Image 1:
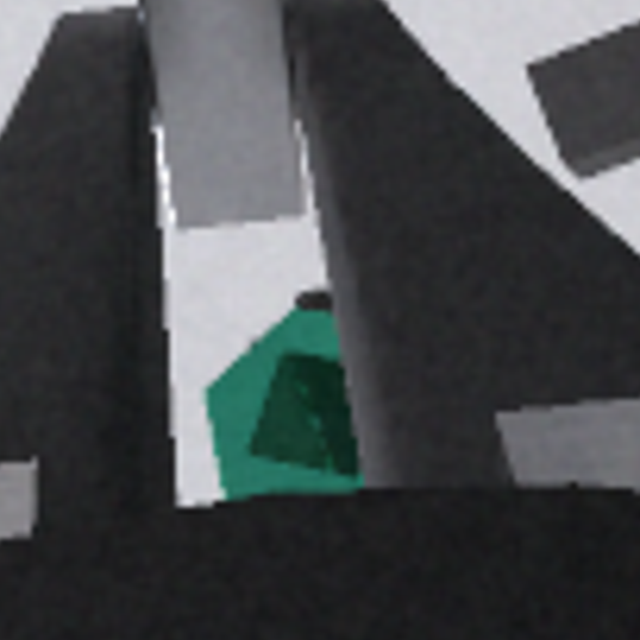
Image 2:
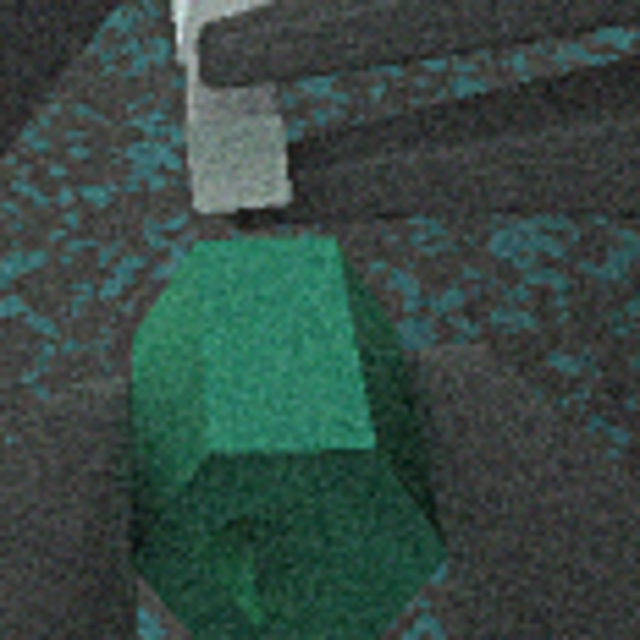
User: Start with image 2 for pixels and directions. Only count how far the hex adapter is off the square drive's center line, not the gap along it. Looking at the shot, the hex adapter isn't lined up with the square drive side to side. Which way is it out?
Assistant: Right
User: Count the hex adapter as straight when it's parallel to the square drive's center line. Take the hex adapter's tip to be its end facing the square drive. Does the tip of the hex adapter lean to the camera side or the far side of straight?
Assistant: It leans to the camera side, by 11°.
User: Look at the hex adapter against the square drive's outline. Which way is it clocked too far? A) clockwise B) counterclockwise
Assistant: B
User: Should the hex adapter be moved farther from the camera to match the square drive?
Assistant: No
